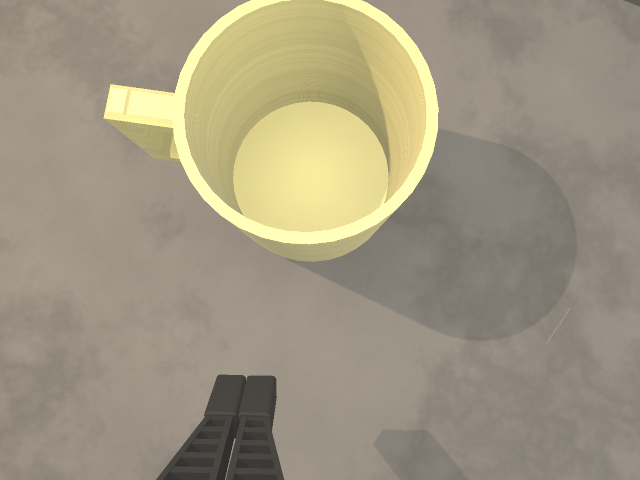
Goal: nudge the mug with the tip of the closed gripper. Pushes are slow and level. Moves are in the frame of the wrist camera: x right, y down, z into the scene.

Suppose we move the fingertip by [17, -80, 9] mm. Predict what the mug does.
It slides, and turns counterclockwise by about 15° (seen from above).

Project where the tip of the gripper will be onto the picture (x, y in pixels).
[304, 135]

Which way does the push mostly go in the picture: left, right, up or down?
up

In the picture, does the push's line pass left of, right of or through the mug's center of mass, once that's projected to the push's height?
Right of it

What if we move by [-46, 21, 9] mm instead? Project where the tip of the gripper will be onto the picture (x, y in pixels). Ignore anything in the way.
[114, 441]

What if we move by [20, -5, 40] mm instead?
[314, 340]

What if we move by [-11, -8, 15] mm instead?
[220, 348]

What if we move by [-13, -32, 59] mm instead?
[239, 269]

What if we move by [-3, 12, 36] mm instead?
[254, 387]

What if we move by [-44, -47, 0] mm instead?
[106, 234]

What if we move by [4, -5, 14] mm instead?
[265, 358]

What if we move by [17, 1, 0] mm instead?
[301, 389]
